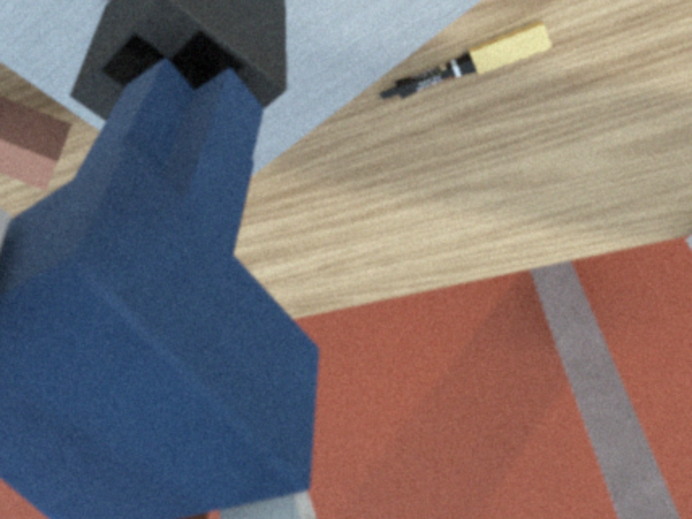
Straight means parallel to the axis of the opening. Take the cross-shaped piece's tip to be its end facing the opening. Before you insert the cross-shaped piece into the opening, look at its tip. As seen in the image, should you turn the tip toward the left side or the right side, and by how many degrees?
The left side, 7 degrees
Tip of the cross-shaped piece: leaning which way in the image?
Right
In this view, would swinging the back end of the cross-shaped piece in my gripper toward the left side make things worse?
Yes
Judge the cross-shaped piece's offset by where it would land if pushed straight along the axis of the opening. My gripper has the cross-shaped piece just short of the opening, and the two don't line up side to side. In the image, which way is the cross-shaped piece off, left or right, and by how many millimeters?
Right, 6 mm
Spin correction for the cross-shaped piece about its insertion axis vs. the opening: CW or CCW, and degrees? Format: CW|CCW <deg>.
CCW 9
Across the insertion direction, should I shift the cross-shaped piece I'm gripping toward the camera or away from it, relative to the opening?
I should shift it toward the camera.
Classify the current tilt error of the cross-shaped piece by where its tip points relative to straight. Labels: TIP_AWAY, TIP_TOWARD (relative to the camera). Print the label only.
TIP_AWAY
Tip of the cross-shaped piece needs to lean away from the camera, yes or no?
No
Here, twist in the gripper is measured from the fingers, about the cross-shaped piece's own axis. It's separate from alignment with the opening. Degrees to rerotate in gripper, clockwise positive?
-11°
